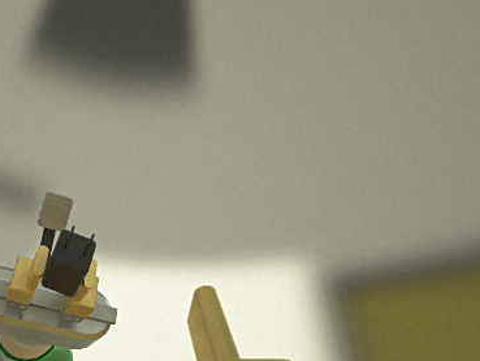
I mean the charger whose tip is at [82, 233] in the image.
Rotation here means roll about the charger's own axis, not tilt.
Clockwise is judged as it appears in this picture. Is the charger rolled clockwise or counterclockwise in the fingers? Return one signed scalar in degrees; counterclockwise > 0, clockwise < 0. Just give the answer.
-9
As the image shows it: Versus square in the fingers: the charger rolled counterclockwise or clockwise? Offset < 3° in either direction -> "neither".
clockwise
